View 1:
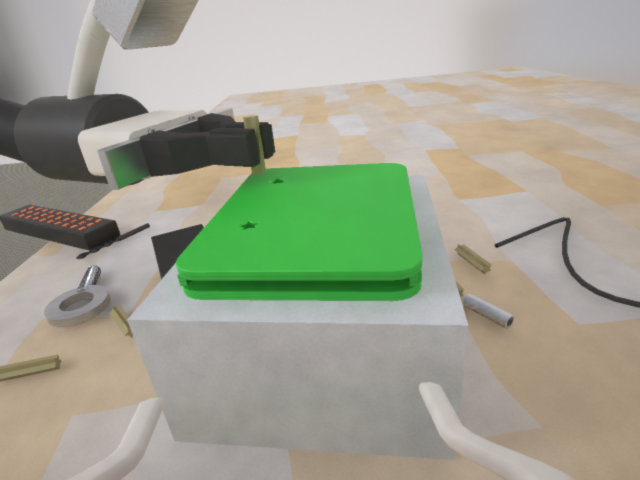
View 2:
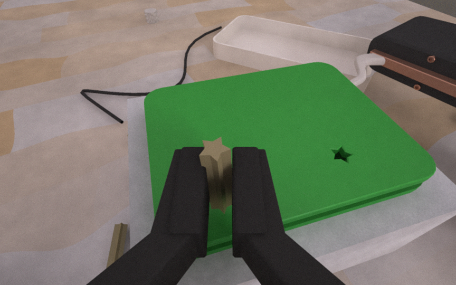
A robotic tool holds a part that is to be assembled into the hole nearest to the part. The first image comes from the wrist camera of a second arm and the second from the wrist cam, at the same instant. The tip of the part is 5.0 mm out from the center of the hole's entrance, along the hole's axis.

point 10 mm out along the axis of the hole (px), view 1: (275, 163)
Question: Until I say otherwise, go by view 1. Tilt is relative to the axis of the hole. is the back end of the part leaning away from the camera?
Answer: yes
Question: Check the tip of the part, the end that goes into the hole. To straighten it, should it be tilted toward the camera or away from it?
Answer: Away from it
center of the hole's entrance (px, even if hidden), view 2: (216, 185)
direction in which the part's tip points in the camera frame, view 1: [0.08, 0.90, 0.42]
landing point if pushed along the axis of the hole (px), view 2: (222, 209)
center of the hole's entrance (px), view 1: (277, 181)
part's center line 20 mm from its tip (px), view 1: (253, 137)
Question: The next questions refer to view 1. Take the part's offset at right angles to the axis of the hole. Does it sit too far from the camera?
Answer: Yes.
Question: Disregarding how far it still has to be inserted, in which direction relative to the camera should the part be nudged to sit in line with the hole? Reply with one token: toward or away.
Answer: toward
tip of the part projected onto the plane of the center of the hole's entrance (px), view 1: (260, 181)
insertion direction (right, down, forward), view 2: [0.00, 0.66, 0.75]
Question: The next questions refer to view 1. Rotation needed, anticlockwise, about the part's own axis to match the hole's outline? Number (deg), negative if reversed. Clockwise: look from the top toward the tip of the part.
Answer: +4
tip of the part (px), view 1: (258, 173)
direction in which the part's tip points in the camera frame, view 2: [0.05, 0.65, 0.76]
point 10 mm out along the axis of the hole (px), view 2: (215, 171)
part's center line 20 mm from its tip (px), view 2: (217, 172)
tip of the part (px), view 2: (221, 203)
